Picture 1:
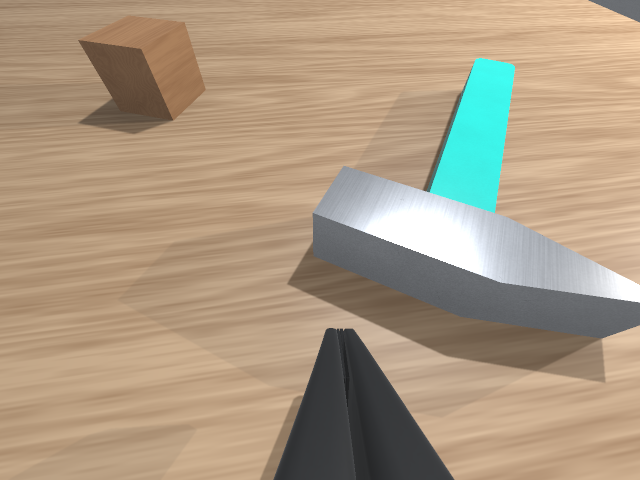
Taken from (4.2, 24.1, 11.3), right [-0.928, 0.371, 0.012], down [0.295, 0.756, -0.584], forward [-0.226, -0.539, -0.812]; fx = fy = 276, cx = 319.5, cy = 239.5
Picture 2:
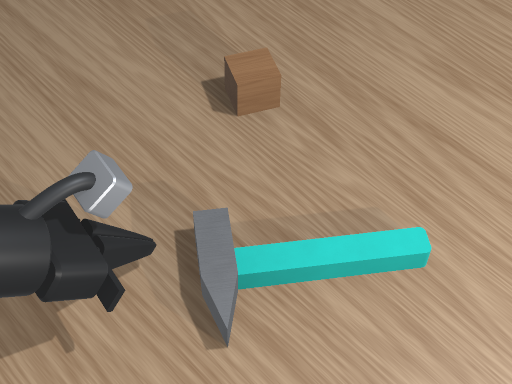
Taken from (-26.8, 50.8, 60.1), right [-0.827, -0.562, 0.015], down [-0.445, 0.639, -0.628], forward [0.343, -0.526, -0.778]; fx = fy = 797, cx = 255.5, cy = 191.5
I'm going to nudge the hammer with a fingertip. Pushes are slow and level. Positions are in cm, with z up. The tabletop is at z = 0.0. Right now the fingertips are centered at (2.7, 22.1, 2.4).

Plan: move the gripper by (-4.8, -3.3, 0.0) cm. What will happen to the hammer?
It slides, and turns clockwise by about 10° (seen from above).
